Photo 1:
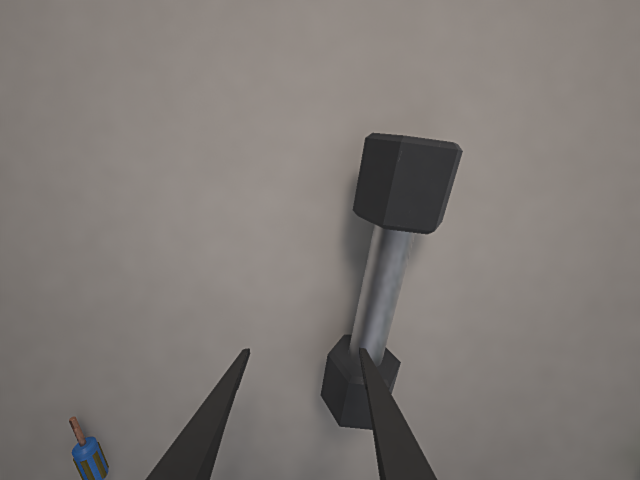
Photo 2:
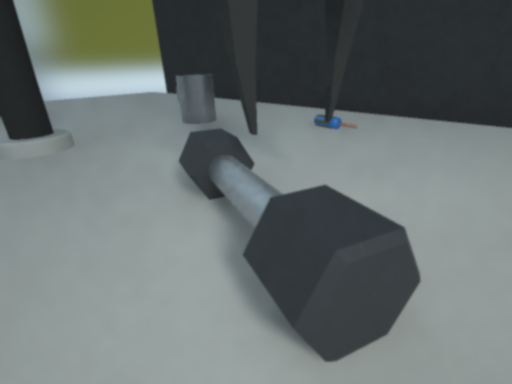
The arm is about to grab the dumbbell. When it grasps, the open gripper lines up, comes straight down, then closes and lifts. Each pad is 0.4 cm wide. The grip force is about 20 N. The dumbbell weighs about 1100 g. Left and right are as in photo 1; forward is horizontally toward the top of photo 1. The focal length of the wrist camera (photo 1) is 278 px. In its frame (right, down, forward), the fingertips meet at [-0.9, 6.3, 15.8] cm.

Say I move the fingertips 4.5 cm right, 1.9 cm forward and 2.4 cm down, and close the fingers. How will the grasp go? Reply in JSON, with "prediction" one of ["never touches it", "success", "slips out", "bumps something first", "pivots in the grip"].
{"prediction": "slips out"}

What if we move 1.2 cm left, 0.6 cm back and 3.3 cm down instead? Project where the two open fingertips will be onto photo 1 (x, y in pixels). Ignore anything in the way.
[245, 322] and [335, 322]

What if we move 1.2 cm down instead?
[254, 336] and [356, 336]

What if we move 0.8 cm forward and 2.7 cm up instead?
[234, 378] and [366, 377]
